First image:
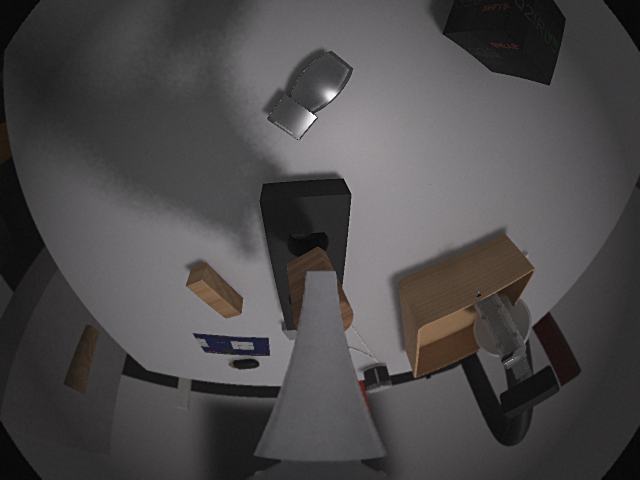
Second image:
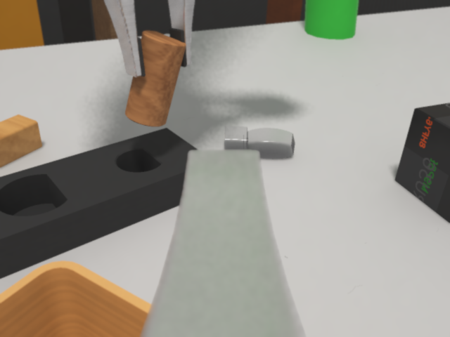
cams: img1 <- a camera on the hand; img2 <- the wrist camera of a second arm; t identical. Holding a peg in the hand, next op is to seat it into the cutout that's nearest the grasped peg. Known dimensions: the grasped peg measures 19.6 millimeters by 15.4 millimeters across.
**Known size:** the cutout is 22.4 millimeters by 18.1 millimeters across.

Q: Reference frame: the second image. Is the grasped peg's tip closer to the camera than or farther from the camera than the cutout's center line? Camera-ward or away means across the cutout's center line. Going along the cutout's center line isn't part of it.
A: Farther

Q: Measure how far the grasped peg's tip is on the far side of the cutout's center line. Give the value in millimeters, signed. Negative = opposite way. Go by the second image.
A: 3.9

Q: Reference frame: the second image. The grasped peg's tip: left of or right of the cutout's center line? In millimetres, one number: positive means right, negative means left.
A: 4.2

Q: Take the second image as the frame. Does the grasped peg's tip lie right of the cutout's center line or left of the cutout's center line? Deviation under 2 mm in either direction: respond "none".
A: Right

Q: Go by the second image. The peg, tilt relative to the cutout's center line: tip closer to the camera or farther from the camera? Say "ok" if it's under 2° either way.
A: Closer

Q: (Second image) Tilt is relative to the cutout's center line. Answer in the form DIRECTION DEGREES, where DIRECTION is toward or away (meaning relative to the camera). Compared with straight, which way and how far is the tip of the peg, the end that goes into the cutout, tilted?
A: toward 4

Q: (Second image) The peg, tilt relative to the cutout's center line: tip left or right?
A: Left

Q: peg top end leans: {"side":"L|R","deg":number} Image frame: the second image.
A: {"side":"R","deg":16}

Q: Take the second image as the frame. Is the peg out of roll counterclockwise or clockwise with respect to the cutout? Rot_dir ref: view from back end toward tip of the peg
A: Counterclockwise
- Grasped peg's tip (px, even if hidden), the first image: (307, 263)
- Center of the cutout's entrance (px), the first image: (307, 244)
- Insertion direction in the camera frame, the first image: [-0.13, -0.63, 0.76]
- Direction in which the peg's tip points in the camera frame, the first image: [-0.19, -0.40, 0.90]
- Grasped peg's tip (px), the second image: (145, 118)
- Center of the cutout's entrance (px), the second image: (139, 159)
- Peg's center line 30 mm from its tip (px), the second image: (160, 57)
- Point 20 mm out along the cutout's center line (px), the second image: (136, 122)
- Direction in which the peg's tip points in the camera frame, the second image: [-0.29, 0.87, 0.40]
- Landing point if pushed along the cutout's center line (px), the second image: (147, 154)
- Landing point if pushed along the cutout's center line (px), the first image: (304, 236)

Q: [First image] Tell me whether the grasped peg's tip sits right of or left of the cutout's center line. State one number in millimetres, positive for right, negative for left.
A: -1.2
